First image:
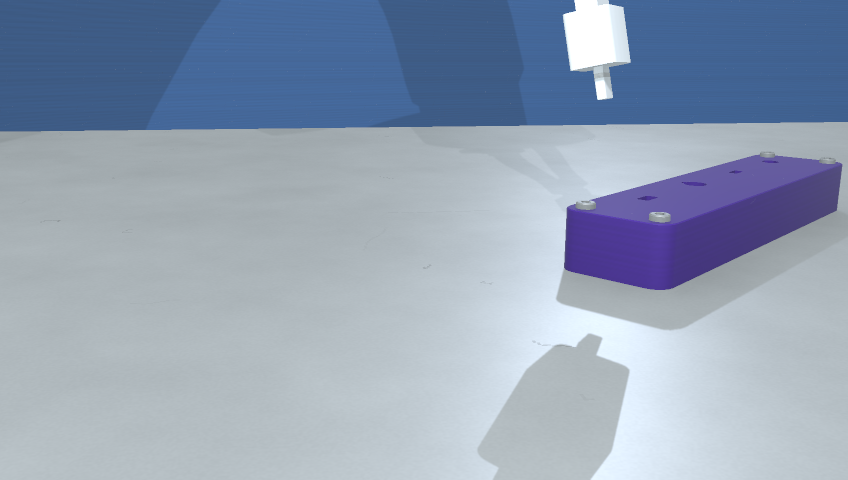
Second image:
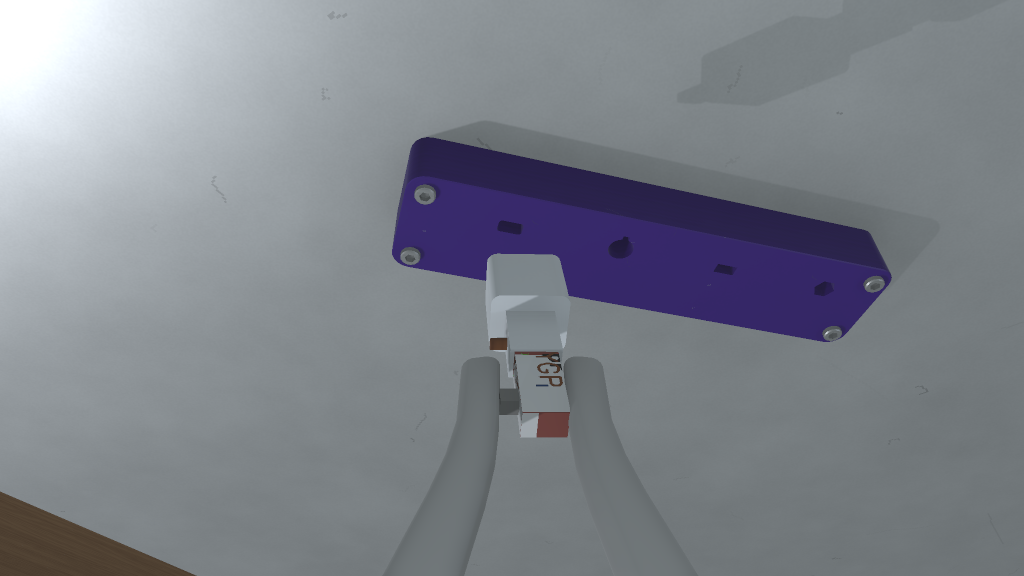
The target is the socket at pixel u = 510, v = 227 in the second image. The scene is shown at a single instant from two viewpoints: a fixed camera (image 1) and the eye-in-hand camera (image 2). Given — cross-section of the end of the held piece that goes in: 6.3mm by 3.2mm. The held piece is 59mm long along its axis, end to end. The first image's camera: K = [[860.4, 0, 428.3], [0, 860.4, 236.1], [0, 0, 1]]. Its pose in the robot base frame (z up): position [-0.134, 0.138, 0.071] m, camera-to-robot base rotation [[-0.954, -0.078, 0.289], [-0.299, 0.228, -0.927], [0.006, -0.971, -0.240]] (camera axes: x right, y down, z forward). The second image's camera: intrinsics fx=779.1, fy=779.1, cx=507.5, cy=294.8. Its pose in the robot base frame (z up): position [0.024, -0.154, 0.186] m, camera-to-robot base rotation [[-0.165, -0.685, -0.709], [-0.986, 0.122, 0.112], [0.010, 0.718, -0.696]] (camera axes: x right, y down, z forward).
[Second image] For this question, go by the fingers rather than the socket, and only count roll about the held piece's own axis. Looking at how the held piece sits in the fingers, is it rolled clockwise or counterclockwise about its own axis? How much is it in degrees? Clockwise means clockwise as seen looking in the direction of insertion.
Clockwise, 4°

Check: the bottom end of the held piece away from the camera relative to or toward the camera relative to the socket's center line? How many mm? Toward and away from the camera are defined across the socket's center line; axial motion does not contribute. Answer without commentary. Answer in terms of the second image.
Toward, 15.4 mm

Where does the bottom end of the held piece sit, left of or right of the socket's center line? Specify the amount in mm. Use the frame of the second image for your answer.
Right, 2.0 mm

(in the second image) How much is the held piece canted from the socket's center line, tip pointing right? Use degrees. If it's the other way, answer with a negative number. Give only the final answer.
-4

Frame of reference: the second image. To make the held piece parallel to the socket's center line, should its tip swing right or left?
Right

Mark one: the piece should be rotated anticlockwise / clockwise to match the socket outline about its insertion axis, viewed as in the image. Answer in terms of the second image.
clockwise

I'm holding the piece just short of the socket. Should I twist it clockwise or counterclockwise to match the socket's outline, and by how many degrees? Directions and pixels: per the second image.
Clockwise, 11 degrees.

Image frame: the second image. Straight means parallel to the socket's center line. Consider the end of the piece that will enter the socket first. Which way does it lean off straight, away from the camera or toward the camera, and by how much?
Away from the camera, 12°

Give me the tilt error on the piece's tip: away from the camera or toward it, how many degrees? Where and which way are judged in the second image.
Away from the camera, 12°
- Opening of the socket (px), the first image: [647, 198]
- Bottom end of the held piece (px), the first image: [605, 99]
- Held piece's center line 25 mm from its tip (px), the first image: [594, 18]
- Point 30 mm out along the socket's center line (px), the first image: [654, 100]
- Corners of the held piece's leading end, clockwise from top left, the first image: [596, 100], [606, 98], [613, 97], [603, 99]
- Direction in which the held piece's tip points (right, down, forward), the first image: [0.16, 0.98, 0.09]
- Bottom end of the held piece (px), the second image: [518, 259]
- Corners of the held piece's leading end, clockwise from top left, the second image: [506, 253], [532, 254], [531, 265], [505, 264]
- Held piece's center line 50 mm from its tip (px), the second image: [540, 394]
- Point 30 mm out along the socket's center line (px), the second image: [511, 304]
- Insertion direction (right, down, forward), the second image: [-0.01, -0.72, 0.70]
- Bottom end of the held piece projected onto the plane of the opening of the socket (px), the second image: [516, 184]
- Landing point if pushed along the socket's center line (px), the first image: [600, 192]

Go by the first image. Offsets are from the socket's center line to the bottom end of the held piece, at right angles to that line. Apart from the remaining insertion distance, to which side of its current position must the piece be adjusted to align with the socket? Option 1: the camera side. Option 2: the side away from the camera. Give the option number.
1

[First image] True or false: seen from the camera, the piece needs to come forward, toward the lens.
True

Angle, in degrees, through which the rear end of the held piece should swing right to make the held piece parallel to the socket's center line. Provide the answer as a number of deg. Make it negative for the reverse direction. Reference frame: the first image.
+11

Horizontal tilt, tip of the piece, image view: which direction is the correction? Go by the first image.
Left

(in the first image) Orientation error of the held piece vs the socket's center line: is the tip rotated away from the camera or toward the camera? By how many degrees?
Toward, 6°
